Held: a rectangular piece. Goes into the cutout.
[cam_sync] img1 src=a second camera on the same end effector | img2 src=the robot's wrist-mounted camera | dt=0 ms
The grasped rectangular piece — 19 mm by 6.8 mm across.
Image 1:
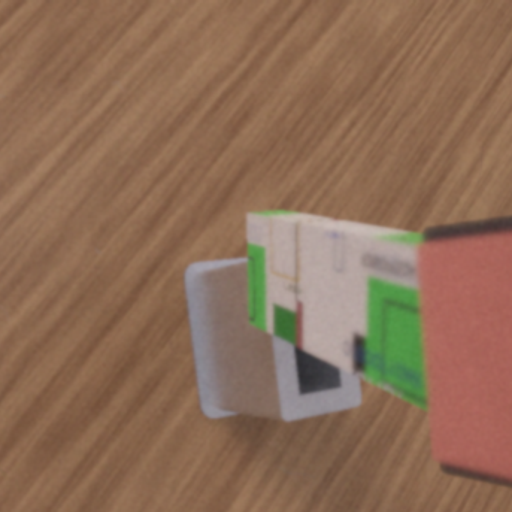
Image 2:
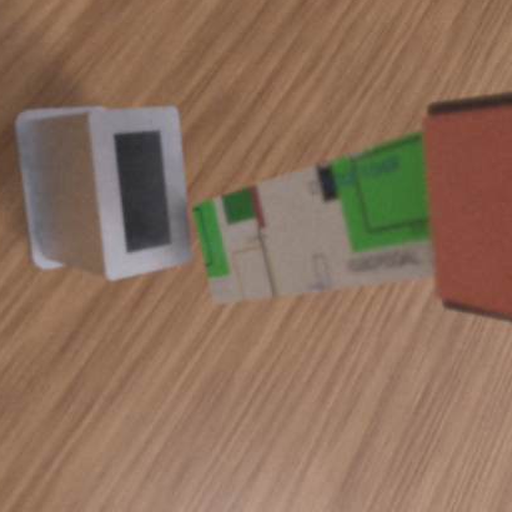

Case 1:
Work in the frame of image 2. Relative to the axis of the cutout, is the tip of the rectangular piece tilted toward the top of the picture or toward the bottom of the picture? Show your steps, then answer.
Tip at [213, 252]
30 mm back along its center line: [323, 227]
If it were straight, that would be at [321, 272]
The difference has a component of 45.2 px toward the top of the picture
At about 6.36 px/mm, that's 45.2 / 6.36 = 7.1 mm
Its rear end leans asin(7.1 / 30) = 14° that way, so its tip points toward the bottom of the picture
Answer: down

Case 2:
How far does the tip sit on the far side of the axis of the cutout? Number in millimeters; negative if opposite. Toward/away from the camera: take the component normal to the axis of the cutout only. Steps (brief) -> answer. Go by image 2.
Image 2: tip at [213, 252], cutout at [143, 191]
Image 1: tip at [262, 266], cutout at [314, 333]
Let g be the gap along the axis, d the offset away from image 2's camera, and s the offset downward in image 2
s ≈ 9.6 mm
In image 2 it looks 13.9 mm out along the axis: 0.47 g + 0.88 d - 0.07 s = 13.9
In image 1 it looks -8.5 mm out along the axis: 0.53 g - 0.83 d + 0.15 s = -8.5
Solving: g = 3.9 mm, d = 14.5 mm
Answer: 14.5
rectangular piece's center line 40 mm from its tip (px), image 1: [398, 310]
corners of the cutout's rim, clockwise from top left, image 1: [285, 278], [328, 273], [341, 387], [299, 395]
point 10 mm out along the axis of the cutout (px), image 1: [344, 332]
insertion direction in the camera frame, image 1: [-0.46, 0.00, 0.89]
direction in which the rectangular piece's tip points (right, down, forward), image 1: [-0.42, -0.23, 0.88]
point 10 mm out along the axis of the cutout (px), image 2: [171, 193]
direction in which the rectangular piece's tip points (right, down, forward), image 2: [-0.66, 0.19, 0.73]
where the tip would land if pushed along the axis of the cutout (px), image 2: [201, 250]
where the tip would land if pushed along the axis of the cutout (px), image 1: [252, 268]

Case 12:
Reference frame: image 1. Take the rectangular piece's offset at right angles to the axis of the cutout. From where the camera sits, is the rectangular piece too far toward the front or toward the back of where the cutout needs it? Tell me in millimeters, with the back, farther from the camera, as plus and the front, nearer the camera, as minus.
-11.5 mm

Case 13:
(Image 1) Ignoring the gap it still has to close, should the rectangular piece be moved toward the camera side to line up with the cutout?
No
